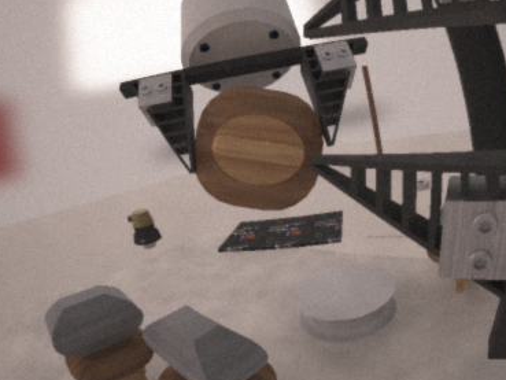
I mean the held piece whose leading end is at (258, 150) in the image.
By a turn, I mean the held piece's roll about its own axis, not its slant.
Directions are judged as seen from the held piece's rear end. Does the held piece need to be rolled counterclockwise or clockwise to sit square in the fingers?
clockwise
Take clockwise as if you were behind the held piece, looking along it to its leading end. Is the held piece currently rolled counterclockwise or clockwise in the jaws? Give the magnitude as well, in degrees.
counterclockwise, 20°
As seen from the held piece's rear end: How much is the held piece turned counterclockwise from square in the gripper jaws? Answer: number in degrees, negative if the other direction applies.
+20
